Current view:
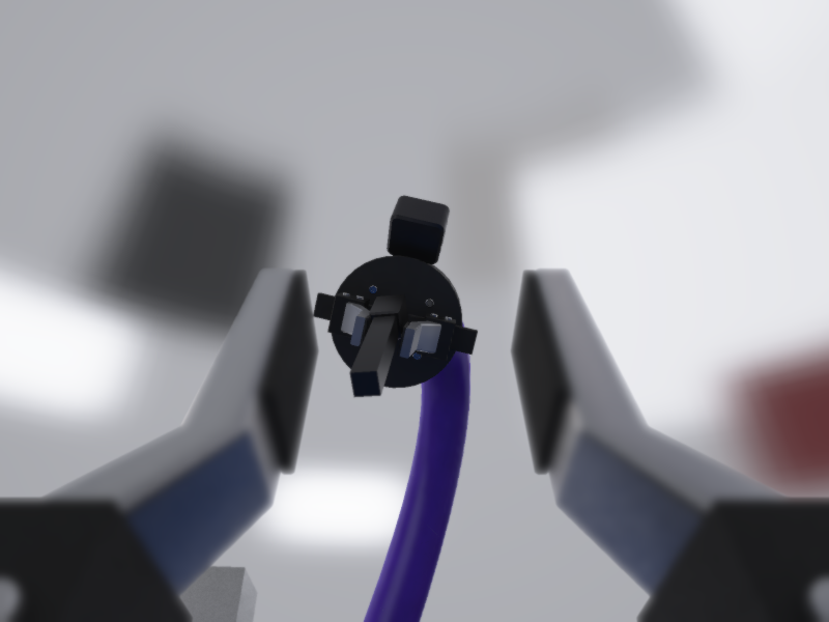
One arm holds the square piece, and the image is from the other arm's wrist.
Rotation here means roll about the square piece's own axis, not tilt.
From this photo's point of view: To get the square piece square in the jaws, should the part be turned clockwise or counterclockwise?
Clockwise
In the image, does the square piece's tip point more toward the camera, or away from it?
Toward
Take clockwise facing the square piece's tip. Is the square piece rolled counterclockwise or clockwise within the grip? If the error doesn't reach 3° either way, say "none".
Counterclockwise
